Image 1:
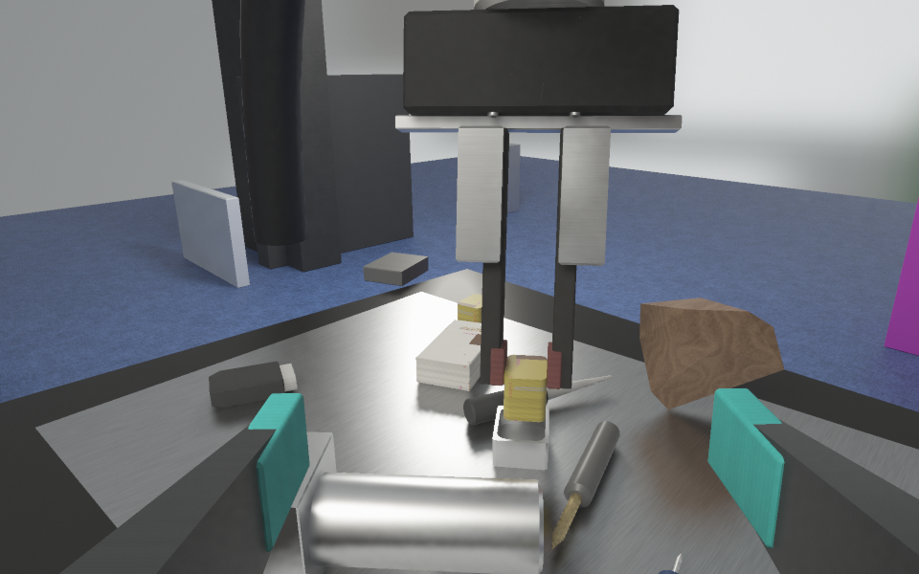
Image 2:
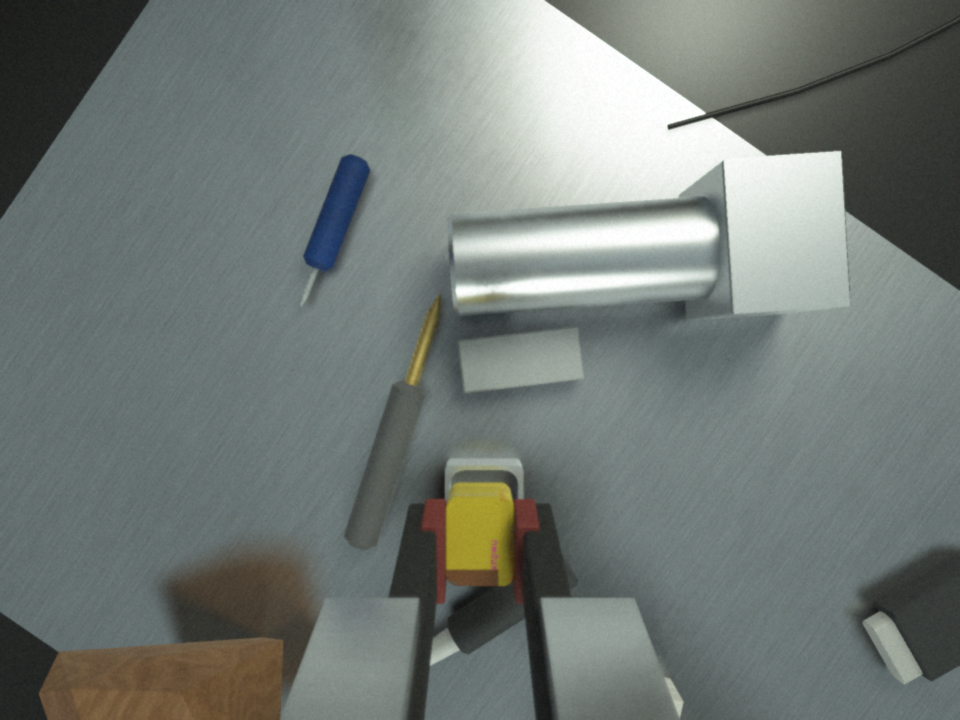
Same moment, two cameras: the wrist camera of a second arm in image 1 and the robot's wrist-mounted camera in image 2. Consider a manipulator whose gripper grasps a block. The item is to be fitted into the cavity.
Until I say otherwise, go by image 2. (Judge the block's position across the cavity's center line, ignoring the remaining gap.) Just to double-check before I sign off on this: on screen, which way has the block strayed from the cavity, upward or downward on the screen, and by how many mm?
Downward, 0.7 mm
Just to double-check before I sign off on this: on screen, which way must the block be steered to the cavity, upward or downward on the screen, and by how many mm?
Upward, 0.7 mm
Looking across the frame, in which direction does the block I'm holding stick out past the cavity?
To the left.
